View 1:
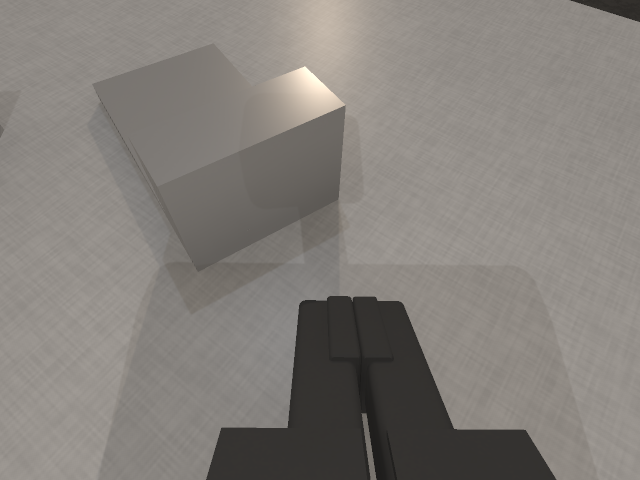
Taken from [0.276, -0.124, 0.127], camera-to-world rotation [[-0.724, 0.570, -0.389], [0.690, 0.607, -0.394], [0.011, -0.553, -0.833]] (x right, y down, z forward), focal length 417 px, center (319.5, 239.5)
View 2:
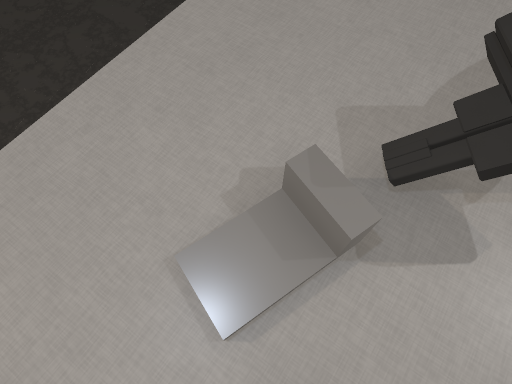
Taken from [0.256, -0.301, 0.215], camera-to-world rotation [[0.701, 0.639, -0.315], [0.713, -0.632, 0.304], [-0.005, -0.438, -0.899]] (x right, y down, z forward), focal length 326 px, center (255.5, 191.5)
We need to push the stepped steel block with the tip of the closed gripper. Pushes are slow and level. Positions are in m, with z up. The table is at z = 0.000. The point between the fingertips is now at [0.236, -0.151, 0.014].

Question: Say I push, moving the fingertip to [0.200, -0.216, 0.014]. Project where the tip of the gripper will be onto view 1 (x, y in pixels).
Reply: [295, 145]

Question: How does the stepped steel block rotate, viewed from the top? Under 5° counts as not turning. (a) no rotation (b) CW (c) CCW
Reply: c
